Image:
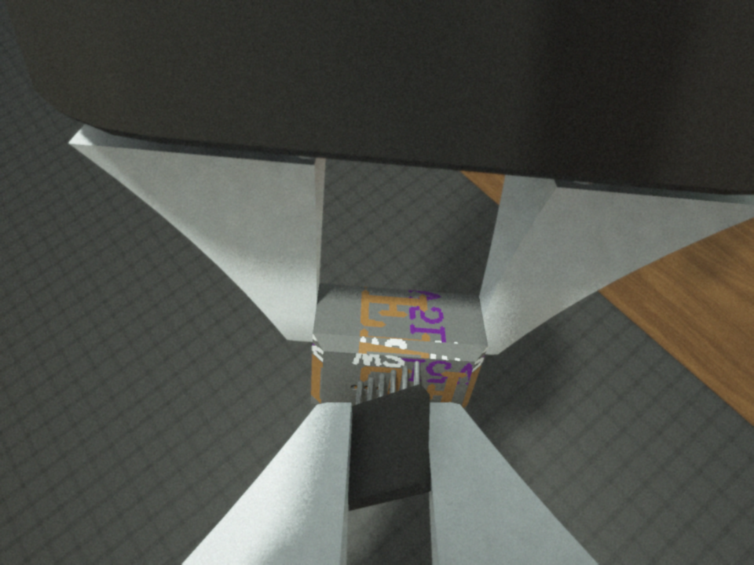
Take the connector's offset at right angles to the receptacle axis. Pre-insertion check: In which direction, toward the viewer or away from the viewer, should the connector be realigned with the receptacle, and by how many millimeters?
Away from the viewer, 5.8 mm
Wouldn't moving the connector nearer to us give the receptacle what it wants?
No
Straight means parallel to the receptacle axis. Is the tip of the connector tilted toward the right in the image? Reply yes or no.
yes
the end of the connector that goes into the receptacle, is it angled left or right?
right
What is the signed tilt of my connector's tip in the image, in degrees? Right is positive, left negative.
3.0°
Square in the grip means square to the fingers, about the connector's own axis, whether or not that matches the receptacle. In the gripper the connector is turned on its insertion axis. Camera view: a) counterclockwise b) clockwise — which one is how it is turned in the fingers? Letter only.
a
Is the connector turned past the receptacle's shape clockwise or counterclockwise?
counterclockwise
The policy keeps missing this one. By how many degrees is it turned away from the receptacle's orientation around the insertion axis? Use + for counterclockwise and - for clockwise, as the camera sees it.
37.6°
